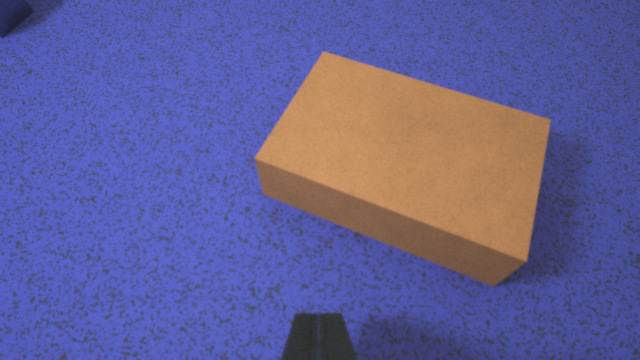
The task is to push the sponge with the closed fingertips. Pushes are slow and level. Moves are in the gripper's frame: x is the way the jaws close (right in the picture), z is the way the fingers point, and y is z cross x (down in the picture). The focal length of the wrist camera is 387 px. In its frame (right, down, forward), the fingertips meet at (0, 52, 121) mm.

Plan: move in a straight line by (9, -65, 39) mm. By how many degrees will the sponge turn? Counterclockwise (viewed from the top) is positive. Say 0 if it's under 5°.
-27

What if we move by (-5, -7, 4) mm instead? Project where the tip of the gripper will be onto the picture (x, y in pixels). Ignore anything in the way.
(302, 318)
